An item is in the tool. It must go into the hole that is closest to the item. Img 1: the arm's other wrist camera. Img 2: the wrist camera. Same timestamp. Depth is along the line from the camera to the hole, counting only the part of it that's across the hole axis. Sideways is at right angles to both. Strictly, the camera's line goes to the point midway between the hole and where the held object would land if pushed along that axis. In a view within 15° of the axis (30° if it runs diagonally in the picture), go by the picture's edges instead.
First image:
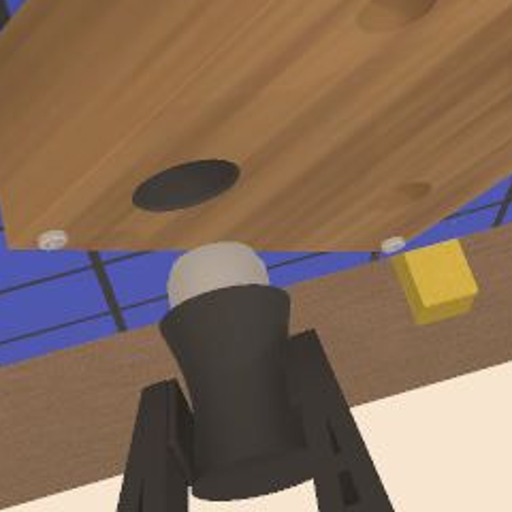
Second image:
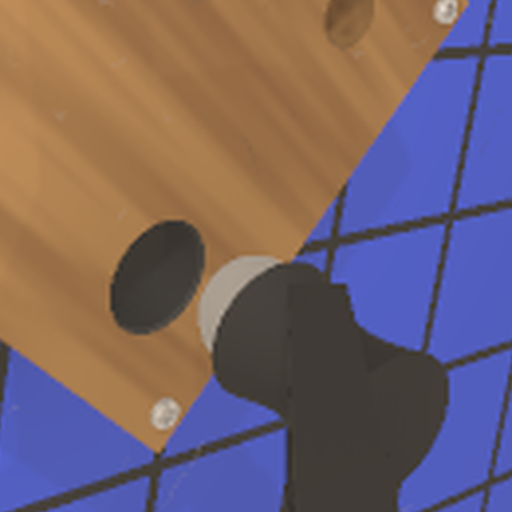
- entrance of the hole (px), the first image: (186, 186)
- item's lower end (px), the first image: (212, 262)
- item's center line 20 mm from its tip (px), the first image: (240, 381)
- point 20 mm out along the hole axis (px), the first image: (219, 302)
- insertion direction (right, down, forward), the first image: [-0.25, -0.80, 0.54]
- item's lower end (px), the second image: (236, 298)
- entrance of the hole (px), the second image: (158, 277)
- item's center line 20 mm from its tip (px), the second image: (320, 369)
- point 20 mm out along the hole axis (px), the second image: (245, 336)
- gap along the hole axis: 11.7 mm
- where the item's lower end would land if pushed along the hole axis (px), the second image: (186, 266)
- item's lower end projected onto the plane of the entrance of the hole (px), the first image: (193, 197)

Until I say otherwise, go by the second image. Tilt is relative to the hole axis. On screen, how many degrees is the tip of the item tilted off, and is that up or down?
6°, up

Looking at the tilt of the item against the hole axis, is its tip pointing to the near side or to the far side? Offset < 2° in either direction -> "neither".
far side

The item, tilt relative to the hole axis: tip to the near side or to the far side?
far side

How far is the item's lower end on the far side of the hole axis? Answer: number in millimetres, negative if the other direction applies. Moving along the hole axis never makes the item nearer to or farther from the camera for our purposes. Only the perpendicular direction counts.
+4.0

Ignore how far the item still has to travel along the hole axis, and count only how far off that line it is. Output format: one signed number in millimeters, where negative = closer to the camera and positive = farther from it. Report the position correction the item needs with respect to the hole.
-4.0

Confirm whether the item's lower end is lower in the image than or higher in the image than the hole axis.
higher

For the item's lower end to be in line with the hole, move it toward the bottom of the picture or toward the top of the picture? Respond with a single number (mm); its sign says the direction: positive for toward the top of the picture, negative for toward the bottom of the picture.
-3.7
